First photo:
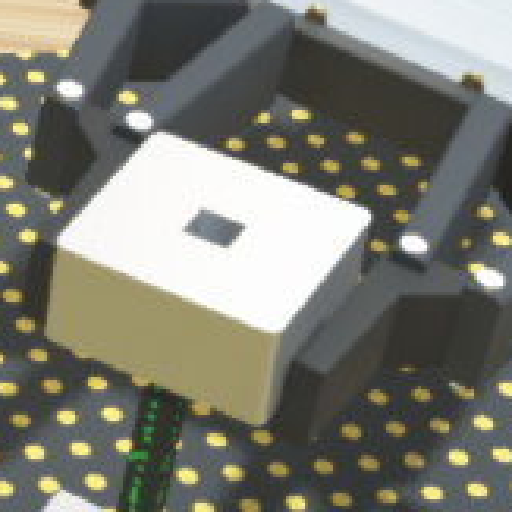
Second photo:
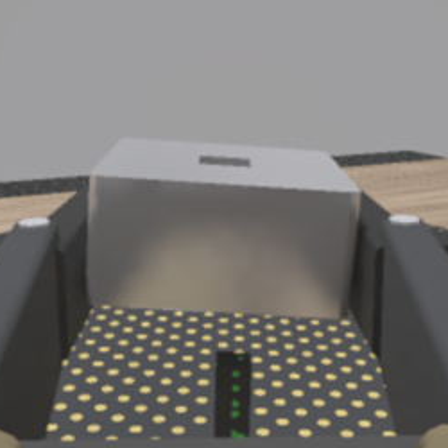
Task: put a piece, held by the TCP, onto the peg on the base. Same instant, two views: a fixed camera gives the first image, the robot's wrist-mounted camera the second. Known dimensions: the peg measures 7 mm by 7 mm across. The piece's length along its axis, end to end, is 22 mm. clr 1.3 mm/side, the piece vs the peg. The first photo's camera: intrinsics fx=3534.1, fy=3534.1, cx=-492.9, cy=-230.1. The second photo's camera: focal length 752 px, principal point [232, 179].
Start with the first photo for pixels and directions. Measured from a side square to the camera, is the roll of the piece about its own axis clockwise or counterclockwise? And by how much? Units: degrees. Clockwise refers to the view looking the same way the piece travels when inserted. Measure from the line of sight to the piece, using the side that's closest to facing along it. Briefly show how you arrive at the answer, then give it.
Across its leading end, its midline runs from [93, 278] to [309, 366]
Square to the camera, that would run from [82, 300] to [319, 344]
So it's rolled about 19° clockwise
Final answer: 19° clockwise

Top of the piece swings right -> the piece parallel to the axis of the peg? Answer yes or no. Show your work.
Leading end at [199, 322]
20 mm back along its center line: [213, 235]
If it were straight, that would be at [218, 237]
The difference has a component of 4.9 px left
At about 5.6 px/mm, that's 4.9 / 5.6 = 0.9 mm
Its top leans asin(0.9 / 20) = 3° that way, so its leading end points right
Final answer: Yes

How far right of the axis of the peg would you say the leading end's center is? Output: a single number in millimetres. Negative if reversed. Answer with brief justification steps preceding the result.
Leading end at [199, 322], peg at [165, 390]
Gap along the axis ≈ 18.0 mm
Pushed straight on, it lands at [183, 396]
Its miss has a component of 19.0 px right
Scale that way ≈ 5.43 px/mm
Offset = 19.0 / 5.43 = 3.5 mm
Final answer: 3.5
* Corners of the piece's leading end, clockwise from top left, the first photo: [143, 222], [356, 306], [260, 429], [40, 337]
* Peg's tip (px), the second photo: [233, 359]
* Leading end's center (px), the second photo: [217, 272]
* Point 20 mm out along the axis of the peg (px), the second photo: [235, 261]
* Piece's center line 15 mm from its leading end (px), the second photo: [222, 195]
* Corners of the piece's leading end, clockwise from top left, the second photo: [118, 235], [316, 247], [350, 321], [83, 305]
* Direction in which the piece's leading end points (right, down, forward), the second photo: [-0.07, 0.98, 0.19]
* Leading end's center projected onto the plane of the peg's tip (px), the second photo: [215, 359]

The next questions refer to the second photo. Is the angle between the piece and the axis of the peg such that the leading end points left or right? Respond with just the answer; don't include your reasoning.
Left
